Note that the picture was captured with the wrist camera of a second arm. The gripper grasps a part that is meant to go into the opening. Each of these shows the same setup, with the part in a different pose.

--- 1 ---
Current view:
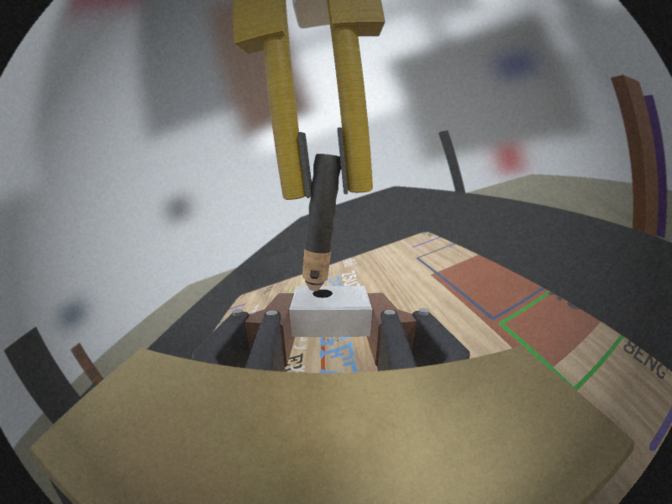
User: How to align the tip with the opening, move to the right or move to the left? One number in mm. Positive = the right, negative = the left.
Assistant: 4.3

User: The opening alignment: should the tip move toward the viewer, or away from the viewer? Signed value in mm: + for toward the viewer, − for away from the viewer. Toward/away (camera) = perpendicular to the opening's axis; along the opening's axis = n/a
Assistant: -0.4

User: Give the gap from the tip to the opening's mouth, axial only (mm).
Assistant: 2.9

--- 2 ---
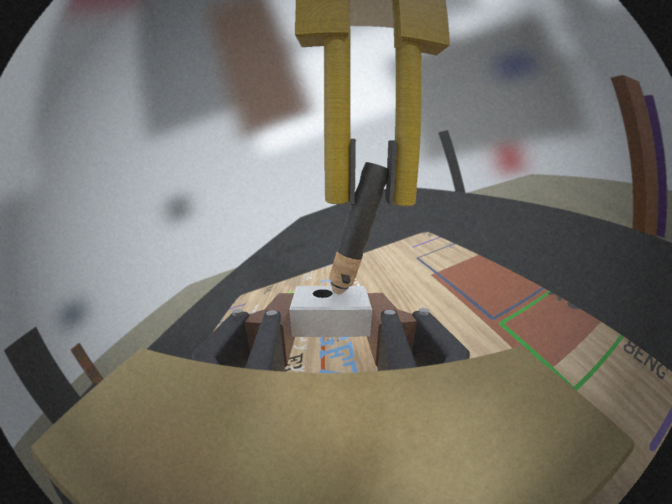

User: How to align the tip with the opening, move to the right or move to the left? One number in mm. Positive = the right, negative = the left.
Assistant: -7.4

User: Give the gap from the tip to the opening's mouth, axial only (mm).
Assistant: 0.8

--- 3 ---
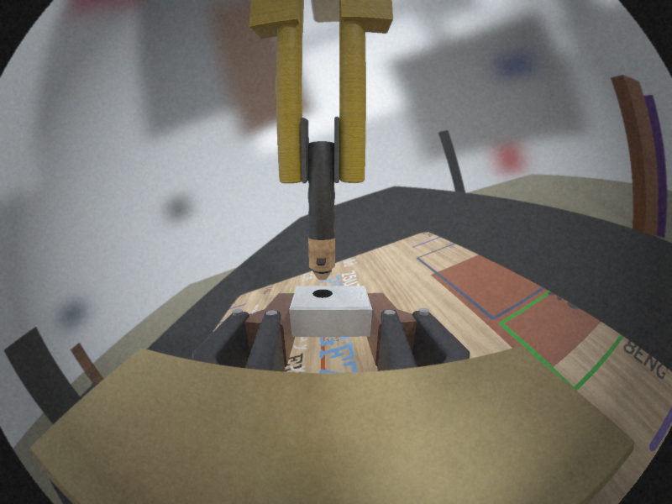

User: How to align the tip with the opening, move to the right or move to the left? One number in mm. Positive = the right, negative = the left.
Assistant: 0.0

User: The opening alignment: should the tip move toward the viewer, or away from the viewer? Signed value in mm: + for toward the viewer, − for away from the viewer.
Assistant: 0.0

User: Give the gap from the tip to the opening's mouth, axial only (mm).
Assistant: 8.3

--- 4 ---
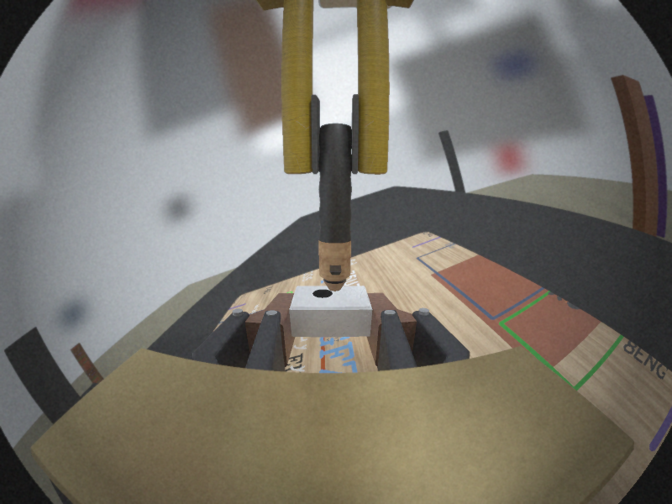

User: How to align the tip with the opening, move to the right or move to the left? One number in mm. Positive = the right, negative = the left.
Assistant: -5.5

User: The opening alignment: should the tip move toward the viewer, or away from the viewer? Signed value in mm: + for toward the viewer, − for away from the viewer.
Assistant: -19.0

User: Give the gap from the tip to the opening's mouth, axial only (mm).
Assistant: 11.5

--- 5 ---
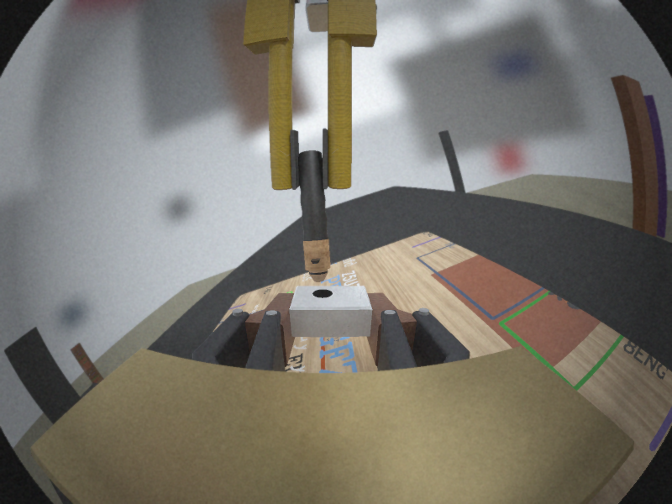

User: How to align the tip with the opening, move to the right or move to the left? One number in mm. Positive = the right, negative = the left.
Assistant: 1.6

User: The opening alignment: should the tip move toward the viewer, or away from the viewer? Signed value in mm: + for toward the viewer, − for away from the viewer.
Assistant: 1.6

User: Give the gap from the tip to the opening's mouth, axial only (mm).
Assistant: 6.2

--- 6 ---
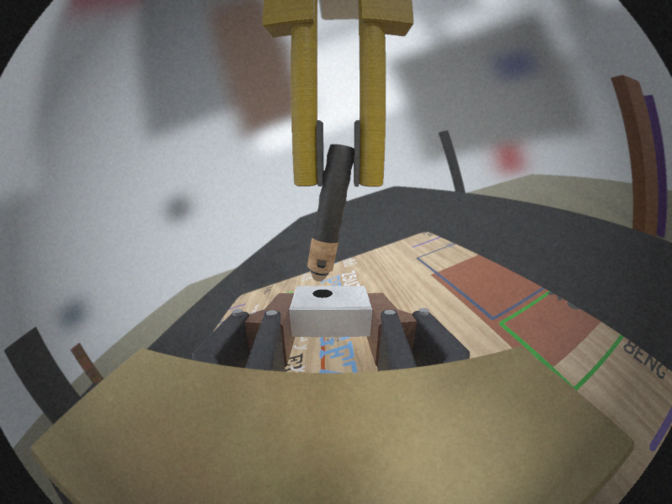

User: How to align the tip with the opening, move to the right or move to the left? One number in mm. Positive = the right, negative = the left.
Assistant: 2.1

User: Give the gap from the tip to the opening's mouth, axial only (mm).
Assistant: 7.7
